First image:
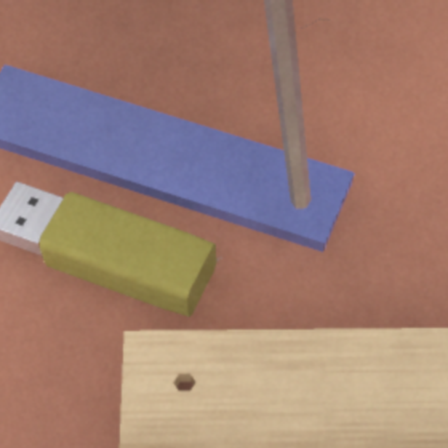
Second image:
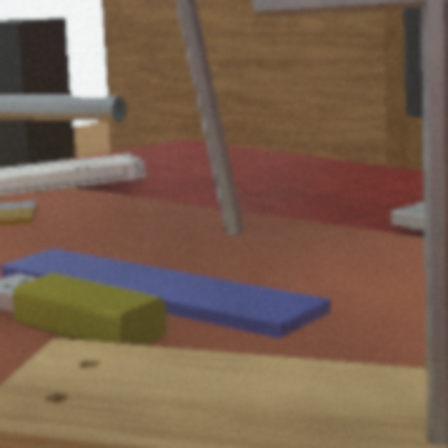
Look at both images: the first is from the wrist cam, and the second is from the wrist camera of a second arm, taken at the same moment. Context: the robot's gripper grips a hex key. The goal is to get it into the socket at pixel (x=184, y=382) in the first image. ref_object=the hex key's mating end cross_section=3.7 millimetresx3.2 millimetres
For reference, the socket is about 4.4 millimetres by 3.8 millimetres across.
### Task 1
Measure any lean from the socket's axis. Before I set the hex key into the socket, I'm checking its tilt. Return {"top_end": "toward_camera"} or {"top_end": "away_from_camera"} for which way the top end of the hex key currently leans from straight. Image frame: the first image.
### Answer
{"top_end": "toward_camera"}

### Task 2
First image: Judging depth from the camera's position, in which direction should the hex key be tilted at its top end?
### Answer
Away from the camera's position

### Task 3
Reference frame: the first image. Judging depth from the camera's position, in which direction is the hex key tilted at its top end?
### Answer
Toward the camera's position

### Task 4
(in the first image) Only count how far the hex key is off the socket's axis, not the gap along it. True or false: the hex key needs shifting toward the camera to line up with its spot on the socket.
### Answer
True

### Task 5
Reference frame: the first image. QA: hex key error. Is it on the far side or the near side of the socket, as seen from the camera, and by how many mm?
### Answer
Far side, 27 mm

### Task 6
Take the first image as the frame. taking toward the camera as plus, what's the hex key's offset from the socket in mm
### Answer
-27 mm

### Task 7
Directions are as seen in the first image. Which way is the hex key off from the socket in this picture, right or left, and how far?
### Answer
Right, 21 mm

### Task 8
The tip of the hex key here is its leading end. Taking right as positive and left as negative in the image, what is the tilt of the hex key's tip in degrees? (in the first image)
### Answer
8°

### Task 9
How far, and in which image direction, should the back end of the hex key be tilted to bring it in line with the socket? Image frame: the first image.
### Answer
8° to the right
